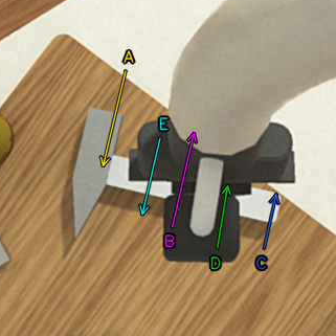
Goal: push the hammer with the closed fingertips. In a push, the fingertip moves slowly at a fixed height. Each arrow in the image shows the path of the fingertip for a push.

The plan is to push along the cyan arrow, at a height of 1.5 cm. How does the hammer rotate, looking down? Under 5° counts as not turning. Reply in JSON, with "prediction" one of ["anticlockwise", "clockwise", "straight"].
{"prediction": "clockwise"}
